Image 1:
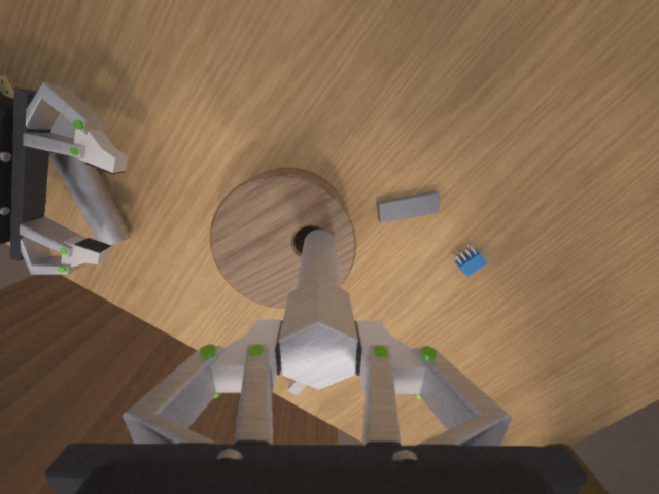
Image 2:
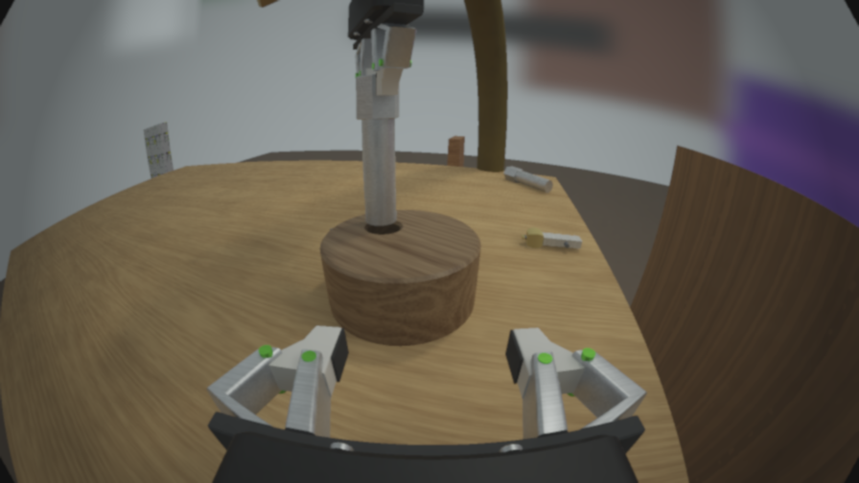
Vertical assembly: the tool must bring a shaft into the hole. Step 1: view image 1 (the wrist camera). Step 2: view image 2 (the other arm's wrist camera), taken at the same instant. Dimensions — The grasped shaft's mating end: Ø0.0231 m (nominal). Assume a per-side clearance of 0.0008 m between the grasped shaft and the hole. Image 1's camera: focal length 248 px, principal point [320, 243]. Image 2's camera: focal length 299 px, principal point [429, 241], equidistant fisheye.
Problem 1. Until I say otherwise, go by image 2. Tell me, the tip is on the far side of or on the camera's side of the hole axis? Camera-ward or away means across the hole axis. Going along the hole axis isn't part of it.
far side
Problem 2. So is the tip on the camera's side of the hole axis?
no
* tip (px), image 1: [319, 244]
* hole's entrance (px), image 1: [310, 242]
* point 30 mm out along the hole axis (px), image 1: [308, 260]
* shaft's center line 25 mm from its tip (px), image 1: [319, 259]
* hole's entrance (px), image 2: [383, 226]
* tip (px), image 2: [381, 219]
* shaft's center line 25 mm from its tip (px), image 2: [379, 187]
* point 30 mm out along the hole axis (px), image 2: [382, 187]
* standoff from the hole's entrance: 3 mm
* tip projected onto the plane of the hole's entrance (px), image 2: [381, 223]
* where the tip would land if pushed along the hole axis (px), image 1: [319, 243]
